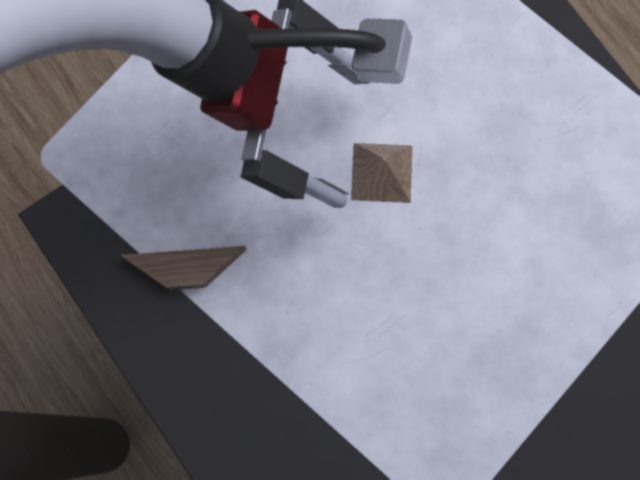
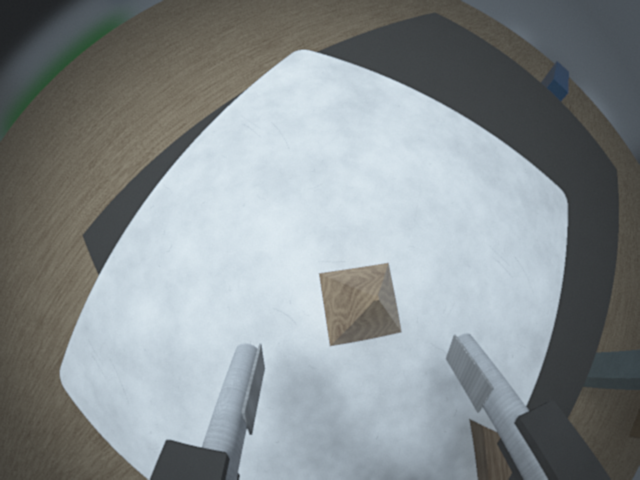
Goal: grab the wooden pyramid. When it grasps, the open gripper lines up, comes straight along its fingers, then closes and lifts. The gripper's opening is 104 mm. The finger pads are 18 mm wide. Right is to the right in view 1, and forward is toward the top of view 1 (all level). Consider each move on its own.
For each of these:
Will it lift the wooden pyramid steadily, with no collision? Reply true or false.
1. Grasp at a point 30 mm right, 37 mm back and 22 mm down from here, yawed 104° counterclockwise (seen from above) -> false
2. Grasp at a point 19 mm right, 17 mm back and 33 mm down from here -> false
